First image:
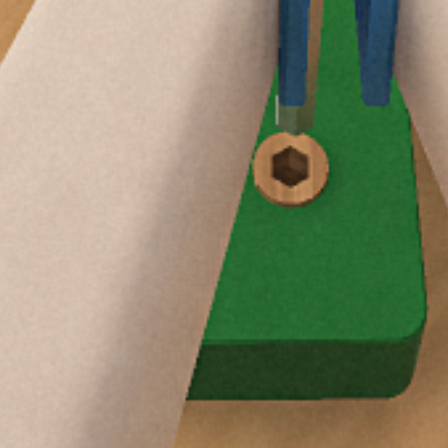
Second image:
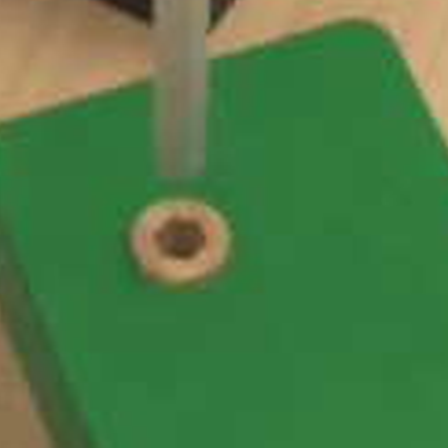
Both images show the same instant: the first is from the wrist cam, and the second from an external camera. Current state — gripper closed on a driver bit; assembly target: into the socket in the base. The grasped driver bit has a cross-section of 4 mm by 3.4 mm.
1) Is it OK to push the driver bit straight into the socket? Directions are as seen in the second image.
Yes. It's lined up and straight, so push it straight in.
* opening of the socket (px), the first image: (290, 166)
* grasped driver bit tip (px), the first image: (295, 119)
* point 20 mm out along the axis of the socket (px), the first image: (296, 67)
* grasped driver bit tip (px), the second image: (179, 165)
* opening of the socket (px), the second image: (180, 238)
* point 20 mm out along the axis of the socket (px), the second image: (182, 85)
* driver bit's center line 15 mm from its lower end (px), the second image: (180, 45)
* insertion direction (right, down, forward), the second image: [0.10, 0.53, 0.84]
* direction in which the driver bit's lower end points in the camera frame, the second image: [0.10, 0.52, 0.85]
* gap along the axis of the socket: 10 mm
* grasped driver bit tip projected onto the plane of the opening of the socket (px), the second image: (178, 239)
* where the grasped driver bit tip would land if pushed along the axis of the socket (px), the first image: (292, 166)
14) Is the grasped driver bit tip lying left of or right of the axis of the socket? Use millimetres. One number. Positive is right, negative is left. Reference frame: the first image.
0
